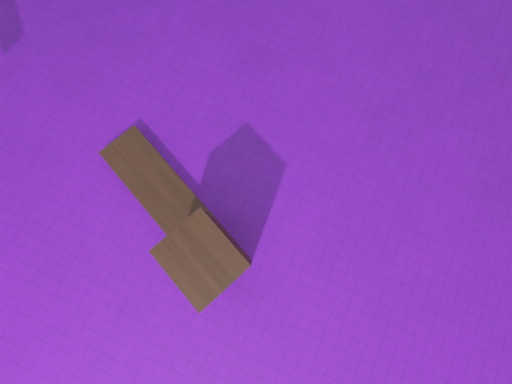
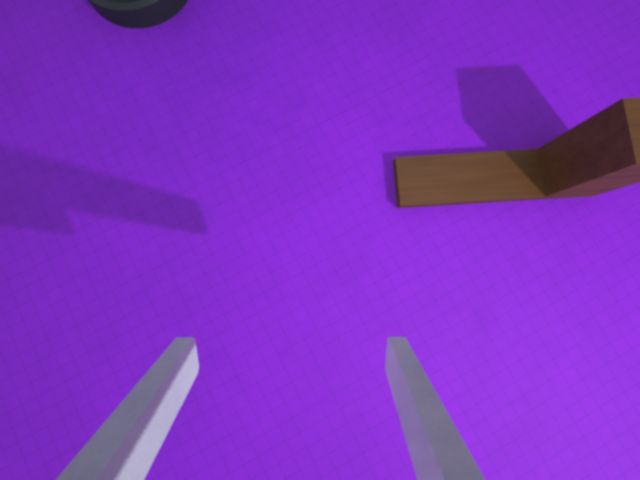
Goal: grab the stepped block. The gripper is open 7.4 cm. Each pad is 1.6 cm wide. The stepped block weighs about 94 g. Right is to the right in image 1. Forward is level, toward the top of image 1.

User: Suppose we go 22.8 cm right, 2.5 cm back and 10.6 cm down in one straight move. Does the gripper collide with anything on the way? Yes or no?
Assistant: Yes
